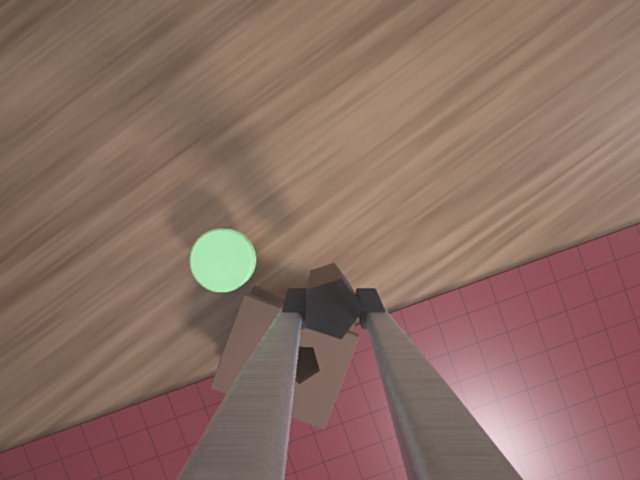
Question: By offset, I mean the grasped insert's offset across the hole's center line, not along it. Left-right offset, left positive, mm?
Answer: -13.5 mm
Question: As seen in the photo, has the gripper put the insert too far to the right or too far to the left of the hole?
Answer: It has put it too far to the right.
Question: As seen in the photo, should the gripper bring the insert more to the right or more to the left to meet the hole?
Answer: It should bring it more to the left.
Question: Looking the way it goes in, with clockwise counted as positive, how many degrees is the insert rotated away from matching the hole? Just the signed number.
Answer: -20.3
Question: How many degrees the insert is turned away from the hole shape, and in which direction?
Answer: 20.3° counterclockwise
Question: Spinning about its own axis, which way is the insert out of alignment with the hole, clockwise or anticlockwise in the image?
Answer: It's out anticlockwise.
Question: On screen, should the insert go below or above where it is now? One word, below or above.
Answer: below
